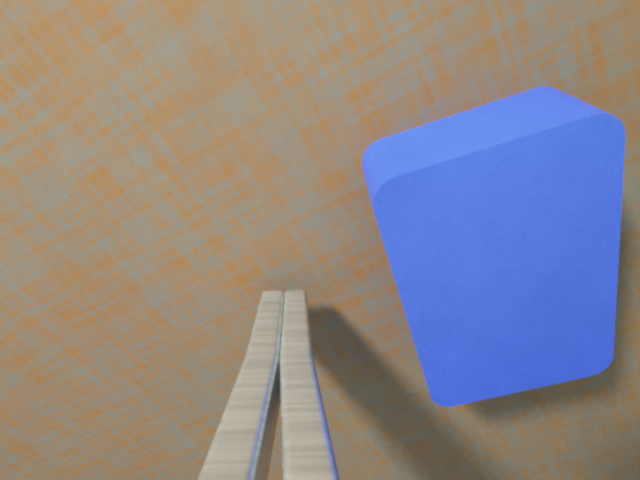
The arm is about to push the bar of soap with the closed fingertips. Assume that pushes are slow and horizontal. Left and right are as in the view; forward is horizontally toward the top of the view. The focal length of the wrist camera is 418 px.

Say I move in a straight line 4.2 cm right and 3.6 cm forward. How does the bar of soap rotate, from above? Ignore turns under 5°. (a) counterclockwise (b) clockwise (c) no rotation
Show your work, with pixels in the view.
The push goes from [285, 311] to [428, 213].
In the view, it goes mostly right.
The center of mass is at [491, 265]. Projected to the push's height, it's at [486, 257].
The push's line passes above the center of mass.
Pushing right, above the center of mass, turns it clockwise.
Answer: b

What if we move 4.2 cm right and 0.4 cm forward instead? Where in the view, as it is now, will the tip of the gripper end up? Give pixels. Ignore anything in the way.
[415, 301]
